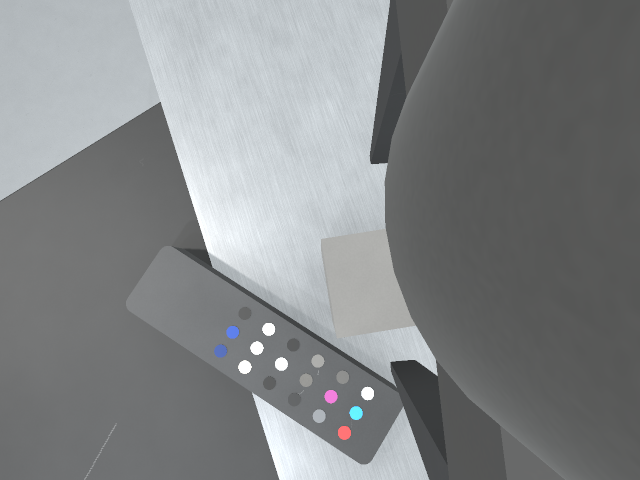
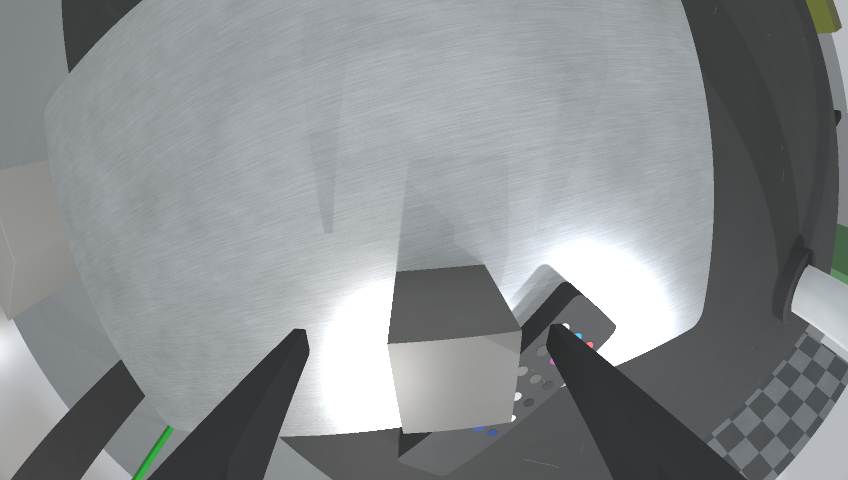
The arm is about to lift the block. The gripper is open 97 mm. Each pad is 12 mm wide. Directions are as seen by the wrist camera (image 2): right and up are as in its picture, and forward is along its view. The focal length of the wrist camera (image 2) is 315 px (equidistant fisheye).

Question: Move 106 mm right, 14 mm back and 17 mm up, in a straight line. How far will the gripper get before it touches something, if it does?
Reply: About 36 mm
